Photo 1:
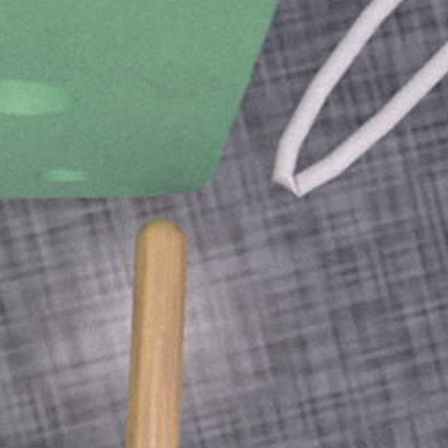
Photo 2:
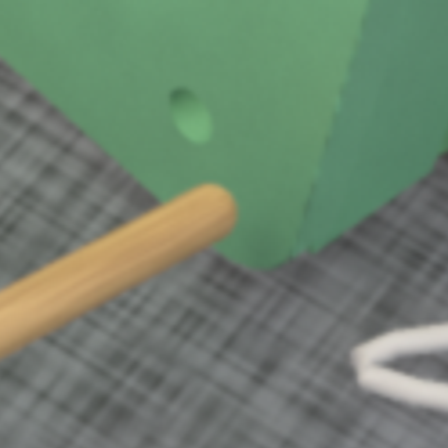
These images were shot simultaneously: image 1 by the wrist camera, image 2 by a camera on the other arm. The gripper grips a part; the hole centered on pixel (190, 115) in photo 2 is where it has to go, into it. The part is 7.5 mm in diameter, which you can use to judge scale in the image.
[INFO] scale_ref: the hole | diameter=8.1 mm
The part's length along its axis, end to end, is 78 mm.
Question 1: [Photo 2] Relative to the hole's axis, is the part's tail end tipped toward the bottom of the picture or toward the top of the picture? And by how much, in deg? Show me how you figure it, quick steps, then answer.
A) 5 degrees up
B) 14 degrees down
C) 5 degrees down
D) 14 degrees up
Tip at (229, 202)
30 mm back along its center line: (48, 299)
If it were straight, that would be at (55, 320)
The difference has a component of 21.6 px toward the top of the picture
At about 8.07 px/mm, that's 21.6 / 8.07 = 2.7 mm
Its tail end leans asin(2.7 / 30) = 5° that way, so its tip points toward the bottom of the picture
Answer: A
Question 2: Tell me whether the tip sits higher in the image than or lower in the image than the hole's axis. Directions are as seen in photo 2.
lower
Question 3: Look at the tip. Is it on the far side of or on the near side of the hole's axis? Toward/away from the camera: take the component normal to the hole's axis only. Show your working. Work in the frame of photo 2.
Photo 2: tip at (229, 202), hole at (190, 115)
Photo 1: tip at (162, 219), hole at (63, 175)
Let g be the gap along the axis, d the offset away from photo 2's camera, and s the offset downward in photo 2
s ≈ 12.2 mm
In photo 2 it looks 1.6 mm out along the axis: 0.84 g + 0.54 d - 0.01 s = 1.6
In photo 1 it looks 5.9 mm out along the axis: 0.98 g + 0.17 d + 0.07 s = 5.9
Solving: g = 6.3 mm, d = -6.6 mm
Answer: near side
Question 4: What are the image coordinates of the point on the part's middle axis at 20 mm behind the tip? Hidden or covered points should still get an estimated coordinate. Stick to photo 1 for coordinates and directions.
(156, 359)
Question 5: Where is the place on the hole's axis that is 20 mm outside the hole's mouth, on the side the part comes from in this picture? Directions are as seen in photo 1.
(66, 317)
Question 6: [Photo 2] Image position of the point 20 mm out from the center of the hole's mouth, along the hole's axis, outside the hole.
(78, 189)
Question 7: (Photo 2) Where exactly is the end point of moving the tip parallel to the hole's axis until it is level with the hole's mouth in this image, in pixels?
(264, 178)
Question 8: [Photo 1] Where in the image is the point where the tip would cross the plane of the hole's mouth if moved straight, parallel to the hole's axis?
(162, 174)
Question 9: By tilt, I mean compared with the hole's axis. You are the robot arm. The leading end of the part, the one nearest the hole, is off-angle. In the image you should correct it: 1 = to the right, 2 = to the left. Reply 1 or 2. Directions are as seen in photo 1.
2
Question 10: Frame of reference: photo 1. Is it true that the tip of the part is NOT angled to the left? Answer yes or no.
yes
